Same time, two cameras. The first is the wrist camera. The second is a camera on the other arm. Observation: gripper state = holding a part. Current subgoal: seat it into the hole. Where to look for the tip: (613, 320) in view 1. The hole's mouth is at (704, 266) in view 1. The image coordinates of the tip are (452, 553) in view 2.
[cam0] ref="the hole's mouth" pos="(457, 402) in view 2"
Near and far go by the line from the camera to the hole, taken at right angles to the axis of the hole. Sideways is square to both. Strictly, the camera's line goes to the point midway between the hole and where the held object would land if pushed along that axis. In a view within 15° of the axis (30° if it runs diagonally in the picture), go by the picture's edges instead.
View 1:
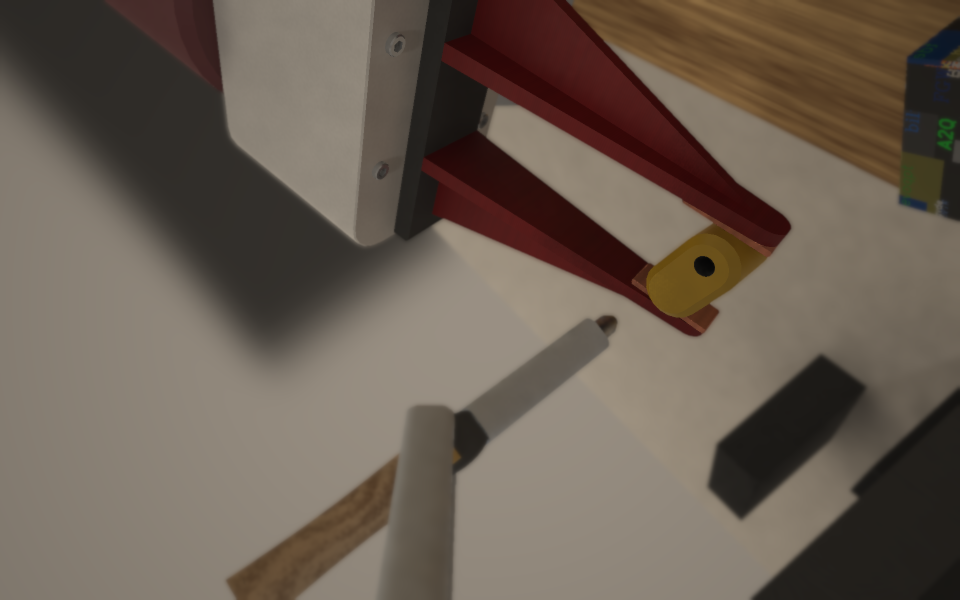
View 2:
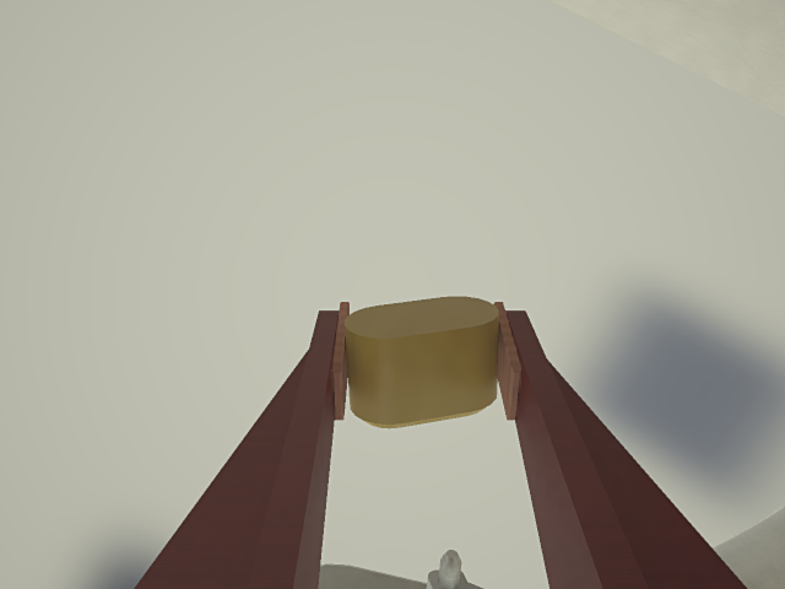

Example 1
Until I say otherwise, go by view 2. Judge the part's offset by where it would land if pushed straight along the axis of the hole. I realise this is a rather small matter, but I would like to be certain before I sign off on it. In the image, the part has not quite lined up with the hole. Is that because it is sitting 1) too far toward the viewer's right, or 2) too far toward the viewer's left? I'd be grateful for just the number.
2
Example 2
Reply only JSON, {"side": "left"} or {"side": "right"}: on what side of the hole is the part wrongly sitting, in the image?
{"side": "left"}
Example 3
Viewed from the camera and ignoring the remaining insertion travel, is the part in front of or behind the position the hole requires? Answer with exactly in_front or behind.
in_front
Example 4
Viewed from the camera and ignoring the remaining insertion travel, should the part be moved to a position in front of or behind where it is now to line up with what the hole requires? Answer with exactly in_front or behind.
behind
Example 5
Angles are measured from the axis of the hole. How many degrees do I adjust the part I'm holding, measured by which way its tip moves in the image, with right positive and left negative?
-6°
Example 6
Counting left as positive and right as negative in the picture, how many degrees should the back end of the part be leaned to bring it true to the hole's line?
-6°
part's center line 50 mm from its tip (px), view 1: (383, 496)
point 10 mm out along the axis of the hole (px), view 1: (679, 284)
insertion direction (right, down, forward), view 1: [0.71, -0.39, 0.59]
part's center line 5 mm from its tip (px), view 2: (449, 576)
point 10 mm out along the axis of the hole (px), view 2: (457, 454)
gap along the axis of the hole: 28.8 mm
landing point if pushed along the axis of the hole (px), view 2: (450, 409)
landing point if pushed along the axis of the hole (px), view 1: (692, 263)
